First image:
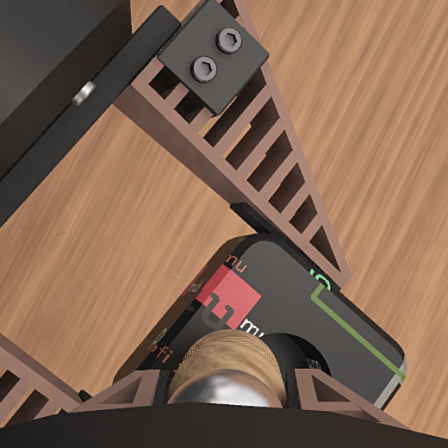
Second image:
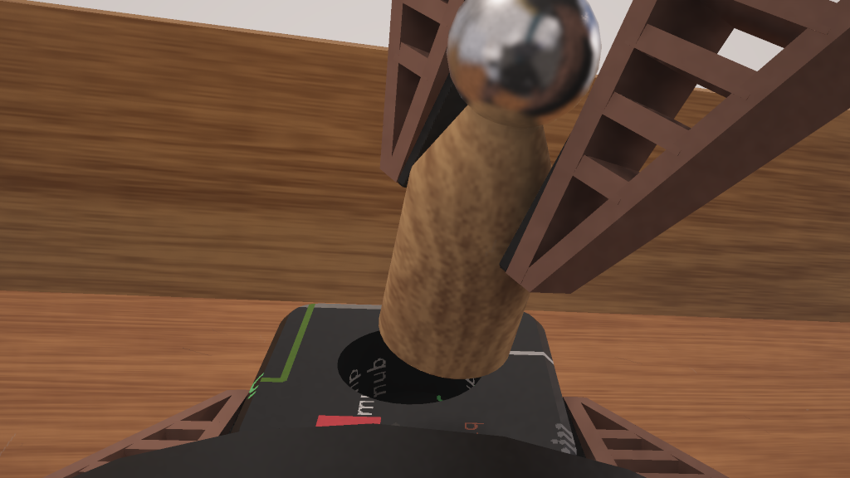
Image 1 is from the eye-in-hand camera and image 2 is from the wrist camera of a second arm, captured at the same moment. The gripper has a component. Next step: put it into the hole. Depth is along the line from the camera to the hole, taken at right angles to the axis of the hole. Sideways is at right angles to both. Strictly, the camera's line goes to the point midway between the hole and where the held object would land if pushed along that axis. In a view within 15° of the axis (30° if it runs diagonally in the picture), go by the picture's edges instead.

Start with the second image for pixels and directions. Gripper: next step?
Tilt the component's tail end 11 degrees left and 10 degrees to the far side, pivoting on its leading end. Shift the component 5 mm left and 13 mm to the far side. Then push it straight in.
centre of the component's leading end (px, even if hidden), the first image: [229, 380]
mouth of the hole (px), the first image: [278, 391]
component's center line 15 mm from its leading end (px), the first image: [228, 395]
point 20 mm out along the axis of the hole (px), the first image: [311, 408]
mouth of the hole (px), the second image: [410, 362]
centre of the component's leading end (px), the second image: [444, 333]
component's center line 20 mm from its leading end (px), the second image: [477, 213]
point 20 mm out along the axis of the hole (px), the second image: [412, 249]
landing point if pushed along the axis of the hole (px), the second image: [442, 410]
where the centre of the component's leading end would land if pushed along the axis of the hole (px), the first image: [214, 371]
